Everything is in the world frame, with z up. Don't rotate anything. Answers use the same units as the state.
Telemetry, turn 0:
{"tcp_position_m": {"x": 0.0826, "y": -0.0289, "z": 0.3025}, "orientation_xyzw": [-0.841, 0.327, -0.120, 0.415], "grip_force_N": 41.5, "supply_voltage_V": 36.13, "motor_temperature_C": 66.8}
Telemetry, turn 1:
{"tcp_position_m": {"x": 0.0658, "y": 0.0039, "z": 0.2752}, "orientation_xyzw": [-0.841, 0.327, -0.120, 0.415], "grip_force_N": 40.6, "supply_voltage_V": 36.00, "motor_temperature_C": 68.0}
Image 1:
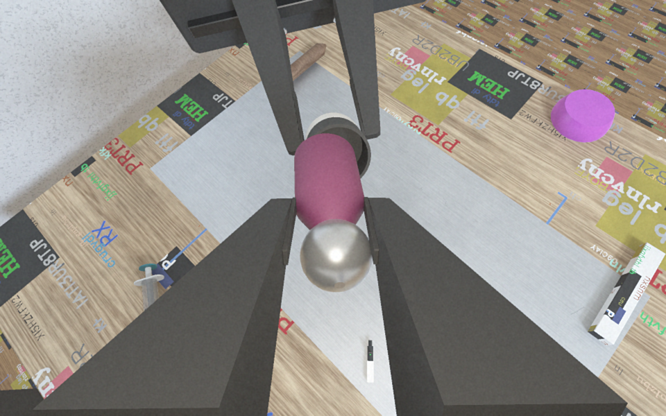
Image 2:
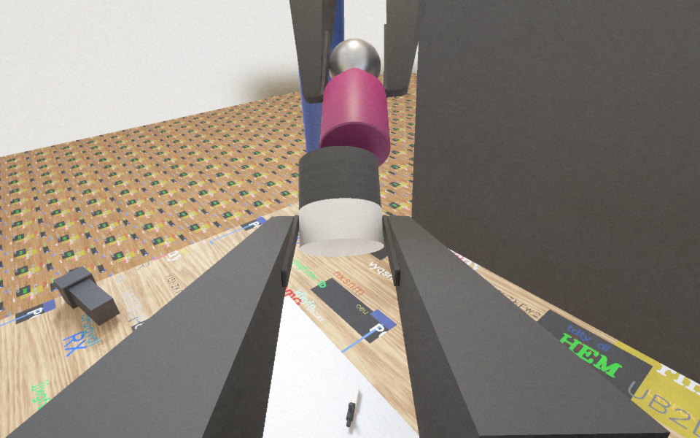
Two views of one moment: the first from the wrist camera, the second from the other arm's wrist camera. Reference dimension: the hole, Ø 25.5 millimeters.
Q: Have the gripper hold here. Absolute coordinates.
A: {"x": 0.0658, "y": 0.0039, "z": 0.2752}
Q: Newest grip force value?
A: 40.6 N
